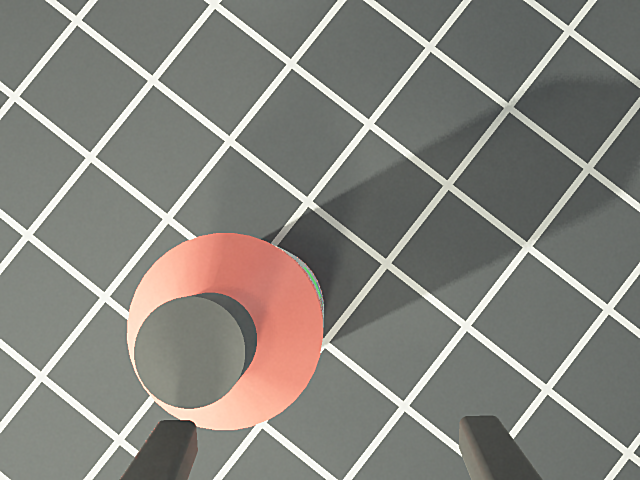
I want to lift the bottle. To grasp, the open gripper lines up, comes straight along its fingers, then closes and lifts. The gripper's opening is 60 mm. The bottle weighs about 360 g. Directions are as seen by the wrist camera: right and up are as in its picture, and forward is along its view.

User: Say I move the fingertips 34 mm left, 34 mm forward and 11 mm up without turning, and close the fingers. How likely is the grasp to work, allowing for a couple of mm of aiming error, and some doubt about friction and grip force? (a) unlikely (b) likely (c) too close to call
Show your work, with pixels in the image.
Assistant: Open fingertips: [101, 361] and [311, 358]
Their height above the table: 161 mm
Way in: clear.
The fingers overlap it by 23 mm from their tips.
Width at the pads: 27 mm
Once gripped, the pads press on it about 10° from head-on.
Weight: about 360 g
Center of mass: [245, 318]
The pads can hold that.
Answer: b

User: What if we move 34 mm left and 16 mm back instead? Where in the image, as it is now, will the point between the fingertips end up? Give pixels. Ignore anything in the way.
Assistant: [159, 462]

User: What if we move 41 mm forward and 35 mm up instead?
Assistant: [326, 275]
